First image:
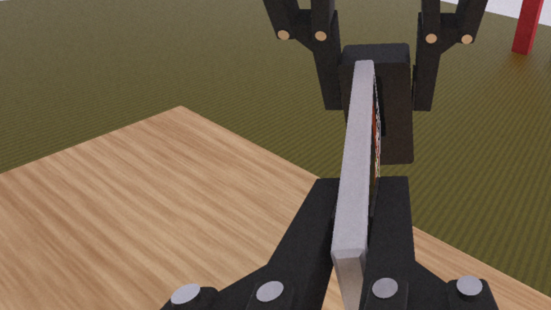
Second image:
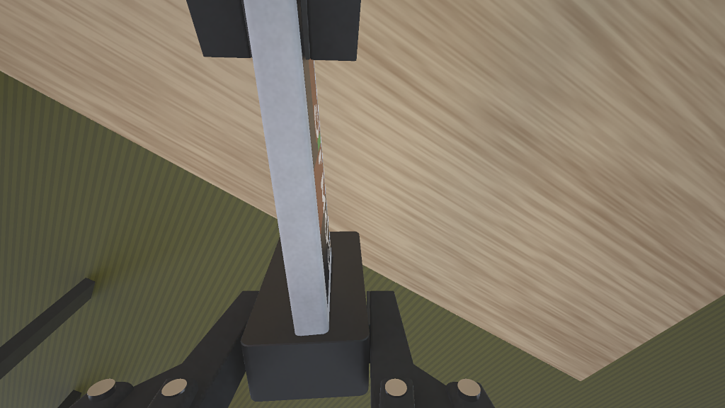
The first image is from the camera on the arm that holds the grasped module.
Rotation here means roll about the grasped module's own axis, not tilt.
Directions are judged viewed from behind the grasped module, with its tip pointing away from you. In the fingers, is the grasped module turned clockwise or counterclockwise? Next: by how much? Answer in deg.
Counterclockwise, 1°
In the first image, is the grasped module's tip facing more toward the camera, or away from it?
Away
